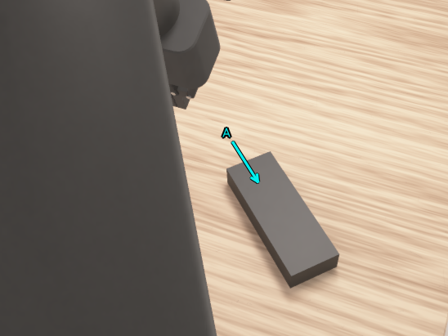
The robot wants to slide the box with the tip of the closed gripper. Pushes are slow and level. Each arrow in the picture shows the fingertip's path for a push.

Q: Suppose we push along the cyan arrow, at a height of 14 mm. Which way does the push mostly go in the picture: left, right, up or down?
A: down

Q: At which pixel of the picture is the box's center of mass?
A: (279, 216)

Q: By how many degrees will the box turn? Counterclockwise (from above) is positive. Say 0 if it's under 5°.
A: 0
